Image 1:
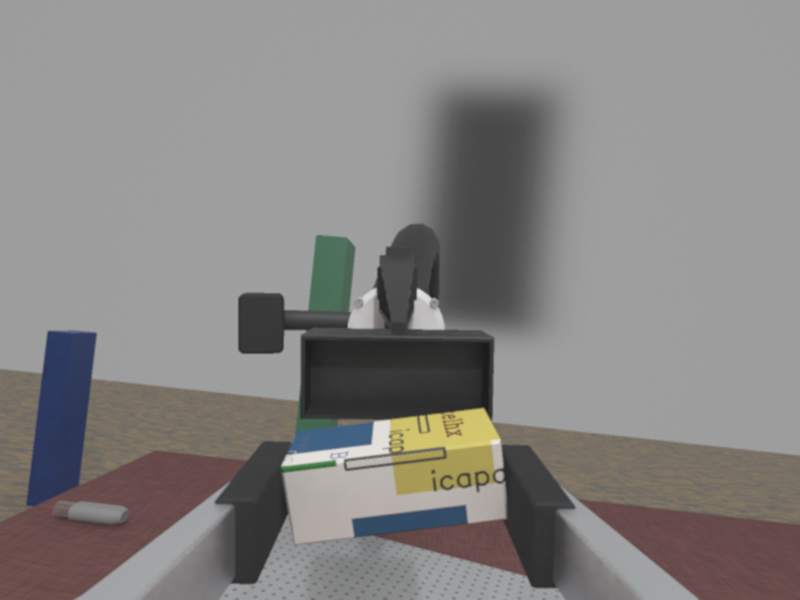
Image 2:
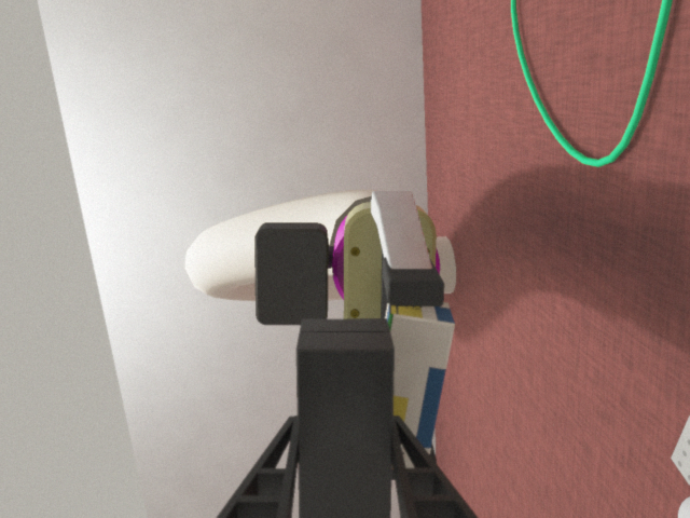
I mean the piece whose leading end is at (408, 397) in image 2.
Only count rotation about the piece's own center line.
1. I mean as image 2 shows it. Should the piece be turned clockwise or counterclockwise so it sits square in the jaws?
Counterclockwise
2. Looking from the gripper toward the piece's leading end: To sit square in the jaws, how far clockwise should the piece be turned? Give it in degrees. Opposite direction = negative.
8
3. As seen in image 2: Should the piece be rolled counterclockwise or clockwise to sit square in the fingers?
Counterclockwise
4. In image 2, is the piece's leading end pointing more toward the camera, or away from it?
Toward
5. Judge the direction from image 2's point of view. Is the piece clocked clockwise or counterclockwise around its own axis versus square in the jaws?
Clockwise
